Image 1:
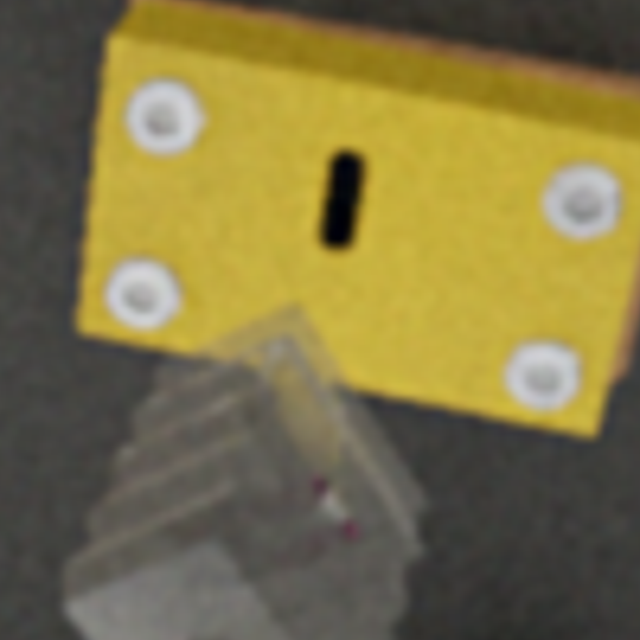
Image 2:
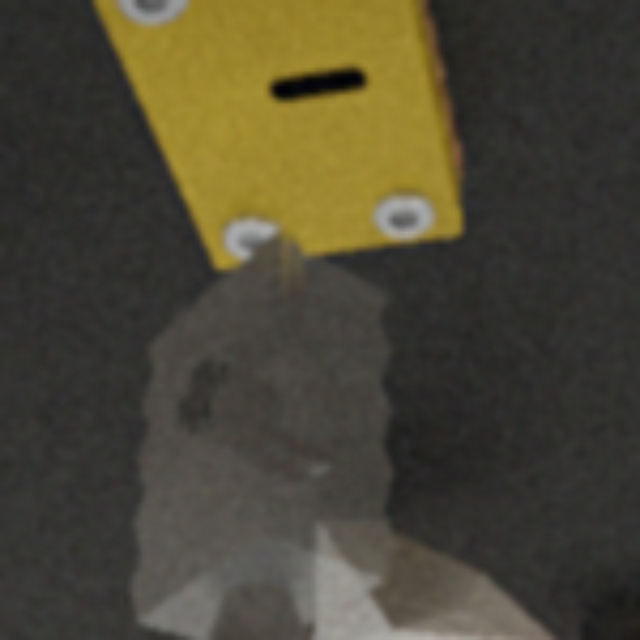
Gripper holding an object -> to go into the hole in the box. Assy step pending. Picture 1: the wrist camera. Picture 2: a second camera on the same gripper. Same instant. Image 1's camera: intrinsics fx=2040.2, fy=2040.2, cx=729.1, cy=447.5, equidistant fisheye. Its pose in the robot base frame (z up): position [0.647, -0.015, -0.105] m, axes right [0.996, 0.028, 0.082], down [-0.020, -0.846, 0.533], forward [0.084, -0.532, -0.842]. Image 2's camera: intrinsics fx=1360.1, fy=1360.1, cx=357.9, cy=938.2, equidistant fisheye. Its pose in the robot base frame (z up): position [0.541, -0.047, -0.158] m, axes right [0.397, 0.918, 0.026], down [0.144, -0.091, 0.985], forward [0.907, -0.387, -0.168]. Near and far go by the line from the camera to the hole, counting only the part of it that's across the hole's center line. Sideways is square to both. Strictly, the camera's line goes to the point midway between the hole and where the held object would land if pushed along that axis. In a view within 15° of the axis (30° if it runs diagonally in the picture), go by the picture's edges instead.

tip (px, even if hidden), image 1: (310, 380)
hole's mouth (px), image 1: (342, 201)
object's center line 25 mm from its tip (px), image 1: (248, 572)
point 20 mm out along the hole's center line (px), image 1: (300, 314)
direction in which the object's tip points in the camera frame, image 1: [-0.01, -0.52, 0.85]
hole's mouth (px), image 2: (318, 84)
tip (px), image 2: (266, 252)
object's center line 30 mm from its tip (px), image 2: (258, 533)
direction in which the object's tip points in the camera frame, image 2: [-0.01, -0.97, 0.24]
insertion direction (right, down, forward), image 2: [-0.01, -0.97, 0.24]
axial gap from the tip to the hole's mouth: 0.021 m
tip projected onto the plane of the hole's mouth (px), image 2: (271, 104)
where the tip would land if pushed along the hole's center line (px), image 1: (351, 258)

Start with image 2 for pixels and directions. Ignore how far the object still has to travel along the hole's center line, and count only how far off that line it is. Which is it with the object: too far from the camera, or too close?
Too far from the camera, 3 mm.

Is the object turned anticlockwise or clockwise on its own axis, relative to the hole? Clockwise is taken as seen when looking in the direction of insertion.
anticlockwise

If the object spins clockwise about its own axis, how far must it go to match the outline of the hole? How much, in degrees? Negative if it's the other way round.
+39.2

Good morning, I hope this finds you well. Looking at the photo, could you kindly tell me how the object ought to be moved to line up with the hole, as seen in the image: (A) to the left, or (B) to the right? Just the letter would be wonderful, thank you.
B
